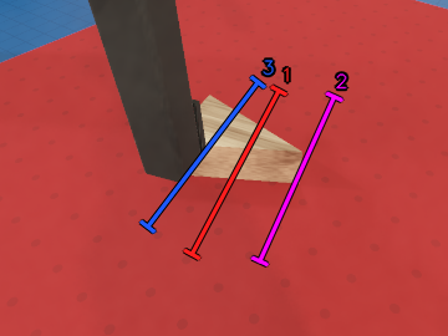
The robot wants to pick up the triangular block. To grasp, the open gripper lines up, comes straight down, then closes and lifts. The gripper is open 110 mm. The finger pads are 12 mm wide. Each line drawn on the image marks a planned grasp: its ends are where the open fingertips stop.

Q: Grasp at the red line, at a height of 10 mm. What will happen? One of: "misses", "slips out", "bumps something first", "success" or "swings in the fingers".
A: success
